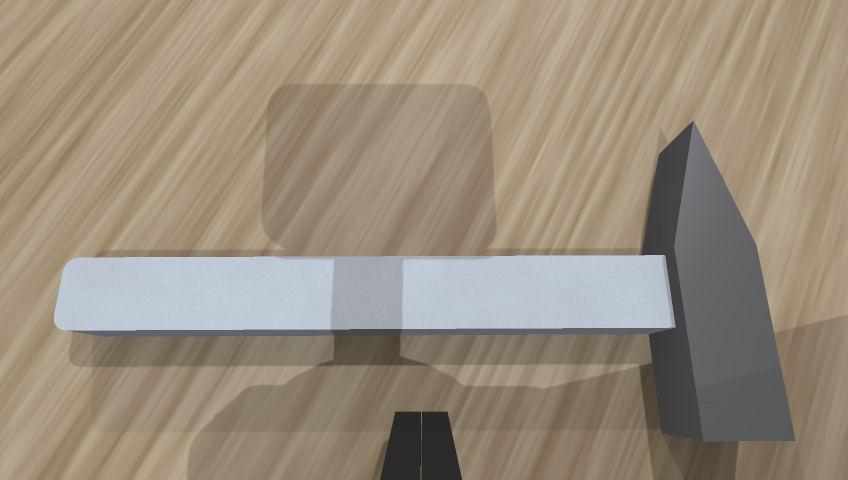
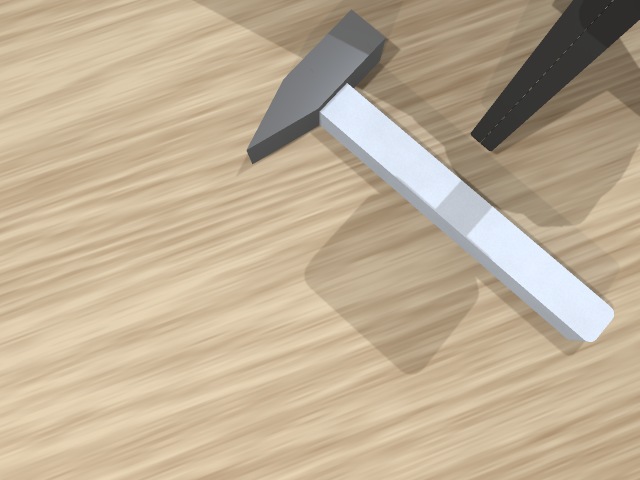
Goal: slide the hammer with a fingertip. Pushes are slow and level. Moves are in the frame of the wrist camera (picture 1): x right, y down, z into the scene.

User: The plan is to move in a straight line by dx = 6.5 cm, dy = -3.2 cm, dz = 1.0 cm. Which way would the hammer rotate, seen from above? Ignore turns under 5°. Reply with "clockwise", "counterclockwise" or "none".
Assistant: clockwise

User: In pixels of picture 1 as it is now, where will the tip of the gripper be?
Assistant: [650, 302]
